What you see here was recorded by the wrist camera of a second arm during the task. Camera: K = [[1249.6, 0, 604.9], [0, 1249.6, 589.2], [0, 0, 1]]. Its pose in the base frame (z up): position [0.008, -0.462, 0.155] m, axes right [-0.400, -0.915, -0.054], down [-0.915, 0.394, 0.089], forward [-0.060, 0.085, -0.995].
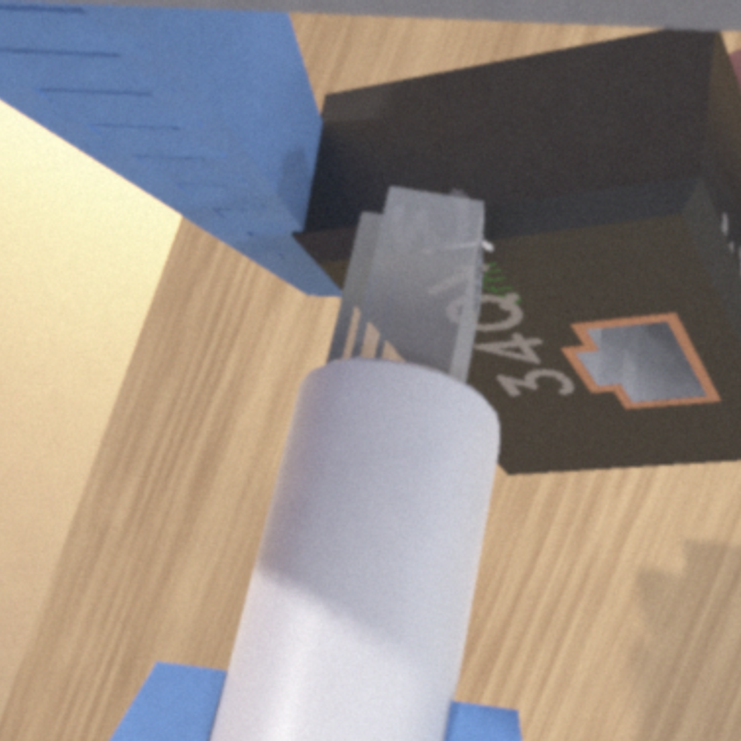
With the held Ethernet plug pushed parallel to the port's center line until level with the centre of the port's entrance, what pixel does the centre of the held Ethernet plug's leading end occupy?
[442, 227]
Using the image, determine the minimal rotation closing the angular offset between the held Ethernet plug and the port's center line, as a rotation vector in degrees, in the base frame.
[-1, -2, 0]
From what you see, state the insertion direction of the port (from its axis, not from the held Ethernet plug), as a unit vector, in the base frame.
[0.78, -0.44, -0.44]
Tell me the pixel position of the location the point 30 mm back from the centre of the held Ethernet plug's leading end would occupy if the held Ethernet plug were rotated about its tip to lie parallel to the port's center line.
[367, 620]
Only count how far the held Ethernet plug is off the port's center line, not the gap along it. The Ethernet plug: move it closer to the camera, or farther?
Farther
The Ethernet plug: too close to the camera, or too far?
Too close
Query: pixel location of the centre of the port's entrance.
[648, 363]
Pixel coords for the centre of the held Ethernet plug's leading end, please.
[439, 243]
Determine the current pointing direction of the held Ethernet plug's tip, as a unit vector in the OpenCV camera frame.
[0.12, -0.92, 0.38]
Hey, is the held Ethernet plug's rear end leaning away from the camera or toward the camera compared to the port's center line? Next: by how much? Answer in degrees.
toward, 2°
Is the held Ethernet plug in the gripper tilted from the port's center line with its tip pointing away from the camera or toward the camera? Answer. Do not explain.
away
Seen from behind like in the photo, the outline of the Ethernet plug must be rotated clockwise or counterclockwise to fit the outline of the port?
counterclockwise
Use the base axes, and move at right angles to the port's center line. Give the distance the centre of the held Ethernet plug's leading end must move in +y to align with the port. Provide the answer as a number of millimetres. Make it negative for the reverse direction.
-10.4
